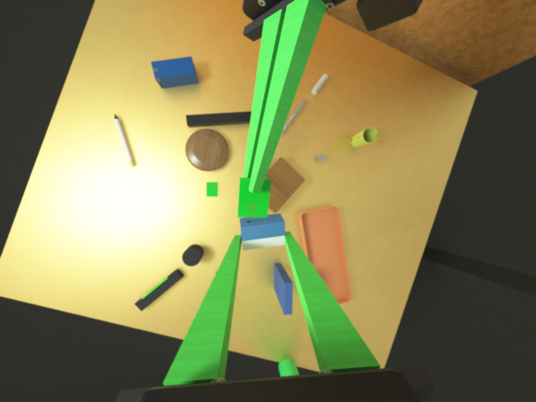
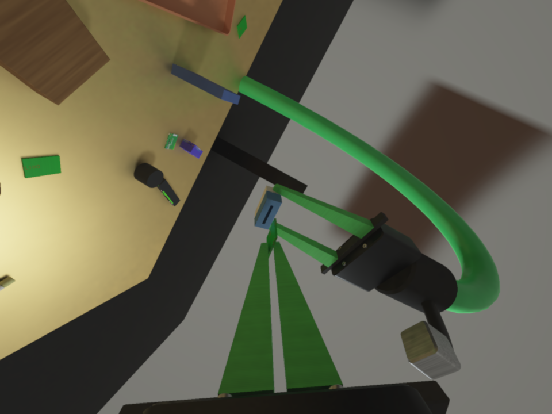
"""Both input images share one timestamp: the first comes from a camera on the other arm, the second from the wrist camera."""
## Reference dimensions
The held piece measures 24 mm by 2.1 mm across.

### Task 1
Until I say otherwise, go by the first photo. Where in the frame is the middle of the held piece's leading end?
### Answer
(252, 217)
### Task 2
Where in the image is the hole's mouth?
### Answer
(261, 220)
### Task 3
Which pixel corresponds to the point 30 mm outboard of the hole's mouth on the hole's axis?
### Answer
(260, 188)
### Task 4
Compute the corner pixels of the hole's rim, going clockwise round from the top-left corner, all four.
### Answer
(247, 220), (275, 217), (276, 219), (247, 222)
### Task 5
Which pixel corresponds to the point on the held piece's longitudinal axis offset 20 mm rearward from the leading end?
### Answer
(254, 193)
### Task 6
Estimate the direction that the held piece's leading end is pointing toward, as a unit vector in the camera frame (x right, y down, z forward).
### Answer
[-0.10, 0.94, 0.33]
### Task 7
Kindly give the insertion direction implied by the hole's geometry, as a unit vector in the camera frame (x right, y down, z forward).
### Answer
[0.04, 0.90, 0.44]
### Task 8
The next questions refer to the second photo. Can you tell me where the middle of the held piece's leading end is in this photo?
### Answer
(271, 228)
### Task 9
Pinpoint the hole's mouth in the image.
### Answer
(267, 215)
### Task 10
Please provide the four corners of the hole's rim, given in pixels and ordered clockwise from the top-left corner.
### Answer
(270, 205), (273, 206), (264, 224), (262, 223)
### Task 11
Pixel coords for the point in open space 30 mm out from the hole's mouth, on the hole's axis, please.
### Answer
(268, 236)
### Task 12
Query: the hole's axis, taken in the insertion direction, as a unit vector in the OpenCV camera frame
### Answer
[-0.03, -0.59, 0.81]
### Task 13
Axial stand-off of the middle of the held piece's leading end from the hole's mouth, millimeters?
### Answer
8.4 mm
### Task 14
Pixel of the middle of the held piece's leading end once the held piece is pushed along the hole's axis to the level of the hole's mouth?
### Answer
(270, 222)
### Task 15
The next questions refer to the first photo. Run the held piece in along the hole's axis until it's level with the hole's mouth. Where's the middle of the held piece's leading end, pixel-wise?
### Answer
(253, 225)
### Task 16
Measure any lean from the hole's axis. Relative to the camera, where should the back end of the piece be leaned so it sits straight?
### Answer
Toward the camera
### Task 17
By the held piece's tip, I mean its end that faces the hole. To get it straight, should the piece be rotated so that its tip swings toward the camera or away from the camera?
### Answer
Away from the camera
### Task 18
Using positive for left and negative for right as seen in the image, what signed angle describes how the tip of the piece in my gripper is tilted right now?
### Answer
8°
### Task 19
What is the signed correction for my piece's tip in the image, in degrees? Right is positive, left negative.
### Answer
8°
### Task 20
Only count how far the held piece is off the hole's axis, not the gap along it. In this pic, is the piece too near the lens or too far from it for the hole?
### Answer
Too near
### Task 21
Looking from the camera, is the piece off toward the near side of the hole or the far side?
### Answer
Near side
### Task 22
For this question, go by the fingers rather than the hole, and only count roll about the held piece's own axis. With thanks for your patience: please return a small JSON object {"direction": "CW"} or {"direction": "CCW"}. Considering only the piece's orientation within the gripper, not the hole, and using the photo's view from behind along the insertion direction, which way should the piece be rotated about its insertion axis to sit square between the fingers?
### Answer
{"direction": "CCW"}
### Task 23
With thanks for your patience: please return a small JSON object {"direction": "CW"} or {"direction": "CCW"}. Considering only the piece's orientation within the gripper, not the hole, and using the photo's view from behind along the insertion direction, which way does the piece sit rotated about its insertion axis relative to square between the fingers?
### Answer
{"direction": "CW"}
